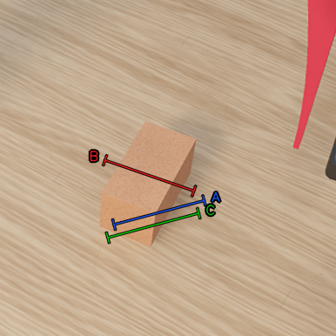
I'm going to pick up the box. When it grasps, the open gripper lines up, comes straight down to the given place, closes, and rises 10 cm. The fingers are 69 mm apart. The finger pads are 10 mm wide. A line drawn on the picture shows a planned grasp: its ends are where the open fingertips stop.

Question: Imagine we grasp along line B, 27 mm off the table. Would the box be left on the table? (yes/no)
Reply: no
